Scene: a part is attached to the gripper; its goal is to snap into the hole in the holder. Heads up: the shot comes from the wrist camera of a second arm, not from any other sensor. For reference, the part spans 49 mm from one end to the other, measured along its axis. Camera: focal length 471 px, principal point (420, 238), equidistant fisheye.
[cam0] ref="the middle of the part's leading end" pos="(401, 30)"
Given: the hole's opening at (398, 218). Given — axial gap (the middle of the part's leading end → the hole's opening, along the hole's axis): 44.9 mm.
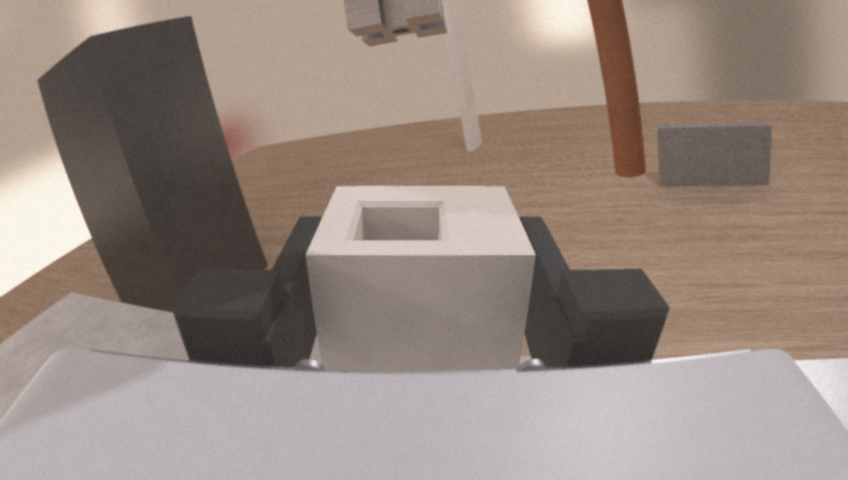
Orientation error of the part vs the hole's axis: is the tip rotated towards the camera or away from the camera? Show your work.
If it were straight, the part would be seen about 89° from end-on
It's seen about 104° from end-on
Its rear end leans 104 - 89 = 15° away from the camera, so its tip points towards the camera
Answer: Towards
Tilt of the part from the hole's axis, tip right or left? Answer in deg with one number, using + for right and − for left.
8
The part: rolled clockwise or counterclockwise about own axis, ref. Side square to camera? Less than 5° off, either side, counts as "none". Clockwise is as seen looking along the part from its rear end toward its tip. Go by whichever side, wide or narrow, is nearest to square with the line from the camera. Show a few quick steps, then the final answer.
Across its tip, its midline runs from (359, 39) to (444, 23)
Square to the camera, that would run from (358, 37) to (444, 25)
So it's rolled about 8° clockwise
Answer: Clockwise
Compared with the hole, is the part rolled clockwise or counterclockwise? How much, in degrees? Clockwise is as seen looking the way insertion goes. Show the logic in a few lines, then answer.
Across its tip, its midline runs from (359, 39) to (444, 23)
Matched to the hole, that would run from (358, 37) to (444, 24)
So it's rolled about 7° clockwise
Answer: Clockwise, 7°
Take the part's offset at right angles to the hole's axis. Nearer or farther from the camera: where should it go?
nearer
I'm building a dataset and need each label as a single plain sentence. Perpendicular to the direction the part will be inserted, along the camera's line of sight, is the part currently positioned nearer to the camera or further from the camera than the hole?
It is positioned further from the camera.
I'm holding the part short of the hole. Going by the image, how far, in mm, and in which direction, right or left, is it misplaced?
1.2 mm, right
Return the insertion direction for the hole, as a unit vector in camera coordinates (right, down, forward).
[0.00, 0.89, 0.45]
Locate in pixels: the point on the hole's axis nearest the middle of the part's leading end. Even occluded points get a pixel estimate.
(396, 31)
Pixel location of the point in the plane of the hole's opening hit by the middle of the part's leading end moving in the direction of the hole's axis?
(403, 208)
